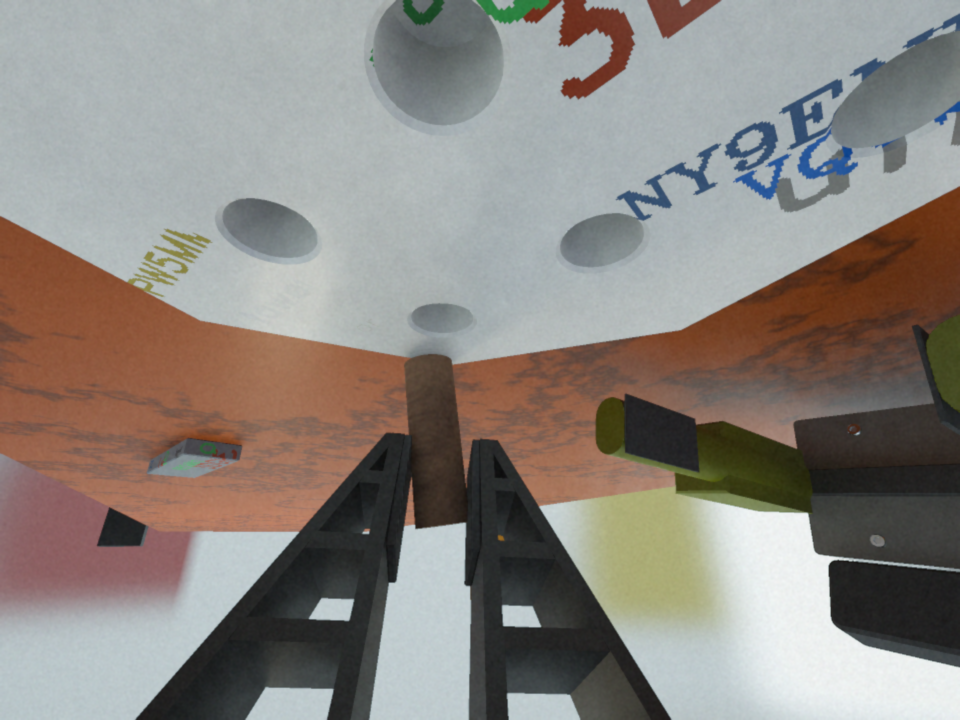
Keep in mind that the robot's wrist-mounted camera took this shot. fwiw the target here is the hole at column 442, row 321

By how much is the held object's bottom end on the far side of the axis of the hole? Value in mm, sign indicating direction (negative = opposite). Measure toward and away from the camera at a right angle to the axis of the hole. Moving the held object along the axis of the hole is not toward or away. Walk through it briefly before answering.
Tip at (428, 363), hole at (442, 321)
Gap along the axis ≈ 0.9 mm
Pushed straight in, it lands at (428, 360)
Its miss has a component of 39.0 px further from the camera
Scale that way ≈ 1.91 px/mm
Offset = 39.0 / 1.91 = 20.4 mm
Final answer: 20.4
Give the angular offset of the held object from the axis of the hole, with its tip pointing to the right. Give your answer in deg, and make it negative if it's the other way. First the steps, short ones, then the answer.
Tip at (428, 363)
30 mm back along its center line: (439, 485)
If it were straight, that would be at (424, 485)
The difference has a component of 15.1 px to the right
At about 4.45 px/mm, that's 15.1 / 4.45 = 3.4 mm
Its rear end leans asin(3.4 / 30) = 7° that way, so its tip points to the left
Final answer: -7
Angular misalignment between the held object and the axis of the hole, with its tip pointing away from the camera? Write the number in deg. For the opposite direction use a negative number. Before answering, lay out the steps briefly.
Tip at (428, 363)
30 mm back along its center line: (439, 485)
If it were straight, that would be at (424, 485)
The difference has a component of 0.5 px further from the camera
At about 0.62 px/mm, that's 0.5 / 0.62 = 0.8 mm
Its rear end leans asin(0.8 / 30) = 2° that way, so its tip points nearer to the camera
Final answer: -2
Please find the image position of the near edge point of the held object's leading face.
(428, 354)
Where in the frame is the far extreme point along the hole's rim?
(441, 336)
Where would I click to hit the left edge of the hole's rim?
(410, 320)
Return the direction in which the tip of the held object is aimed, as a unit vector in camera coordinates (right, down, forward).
[-0.13, -0.92, 0.37]
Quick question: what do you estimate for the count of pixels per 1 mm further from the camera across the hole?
2.3
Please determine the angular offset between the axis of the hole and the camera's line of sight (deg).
61 degrees
